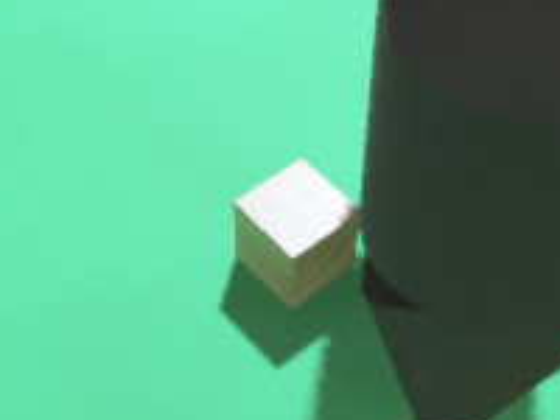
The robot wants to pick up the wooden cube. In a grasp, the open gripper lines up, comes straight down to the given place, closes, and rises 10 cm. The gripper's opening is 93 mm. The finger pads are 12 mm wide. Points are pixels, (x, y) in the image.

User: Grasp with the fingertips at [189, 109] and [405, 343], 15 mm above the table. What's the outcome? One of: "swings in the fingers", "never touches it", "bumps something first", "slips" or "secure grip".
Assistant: secure grip
